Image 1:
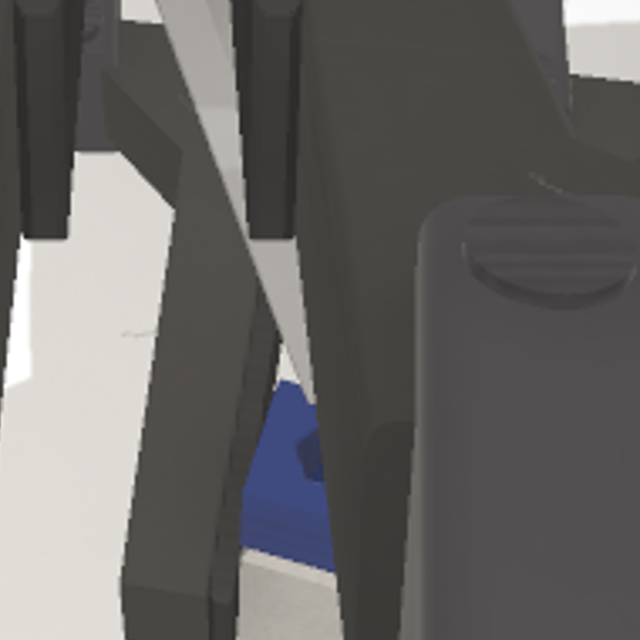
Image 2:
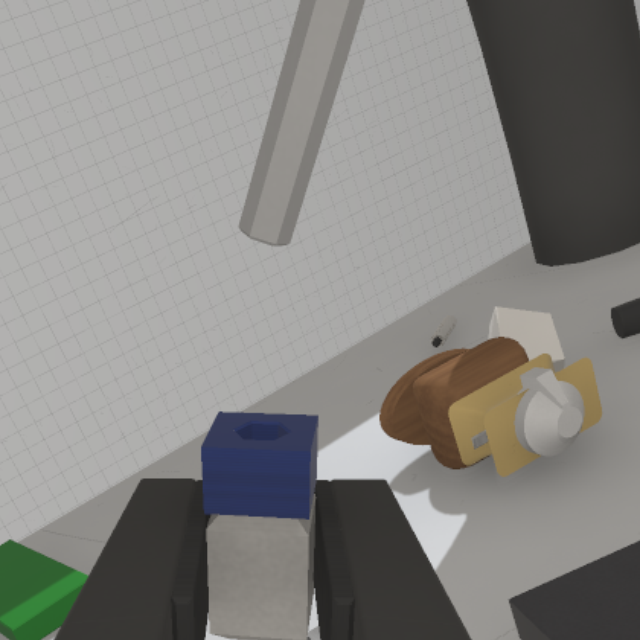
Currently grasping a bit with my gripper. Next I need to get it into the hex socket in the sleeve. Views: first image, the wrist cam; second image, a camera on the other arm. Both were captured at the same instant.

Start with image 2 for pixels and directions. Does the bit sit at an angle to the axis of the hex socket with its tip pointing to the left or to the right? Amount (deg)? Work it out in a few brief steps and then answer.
Tip at [263, 238]
10 mm back along its center line: [295, 128]
If it were straight, that would be at [262, 122]
The difference has a component of 32.8 px to the right
At about 11.0 px/mm, that's 32.8 / 11.0 = 3.0 mm
Its back end leans asin(3.0 / 10) = 17° that way, so its tip points to the left
So: 17° left

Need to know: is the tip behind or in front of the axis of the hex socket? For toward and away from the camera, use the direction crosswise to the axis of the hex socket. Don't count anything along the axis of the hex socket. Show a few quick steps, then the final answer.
Image 2: tip at [263, 238], hex socket at [262, 430]
Image 1: tip at [336, 377], hex socket at [333, 454]
Let g be the gap along the axis, d the offset away from image 2's camera, and s the offset to the right in image 2
s ≈ 0.3 mm
In image 2 it looks 18.4 mm out along the axis: 0.93 g + 0.36 d = 18.4
In image 1 it looks 4.6 mm out along the axis: 0.54 g - 0.84 d + 0.01 s = 4.6
Solving: g = 17.5 mm, d = 5.8 mm
So: behind

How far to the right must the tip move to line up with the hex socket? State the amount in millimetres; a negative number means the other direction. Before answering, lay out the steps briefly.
Tip at [263, 238], hex socket at [262, 430]
Gap along the axis ≈ 17.6 mm
Pushed straight in, it lands at [264, 410]
Its miss has a component of 2.8 px to the right
Scale that way ≈ 9.6 px/mm
Offset = 2.8 / 9.6 = 0.3 mm
So: -0.3

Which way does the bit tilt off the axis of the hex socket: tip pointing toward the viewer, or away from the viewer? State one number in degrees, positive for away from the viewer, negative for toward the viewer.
3

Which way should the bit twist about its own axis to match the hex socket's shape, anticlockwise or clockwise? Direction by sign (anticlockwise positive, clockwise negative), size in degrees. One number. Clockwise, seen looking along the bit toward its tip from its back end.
-5

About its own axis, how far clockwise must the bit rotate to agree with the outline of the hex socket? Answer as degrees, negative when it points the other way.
5
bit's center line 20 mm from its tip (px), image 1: [255, 150]
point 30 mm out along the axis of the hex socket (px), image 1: [364, 180]
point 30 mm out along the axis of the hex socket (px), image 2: [258, 93]
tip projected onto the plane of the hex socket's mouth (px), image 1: [320, 524]

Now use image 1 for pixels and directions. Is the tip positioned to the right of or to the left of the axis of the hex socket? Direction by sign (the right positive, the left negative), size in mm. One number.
-0.4

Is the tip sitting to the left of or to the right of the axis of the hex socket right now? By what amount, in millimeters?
0.4 mm left
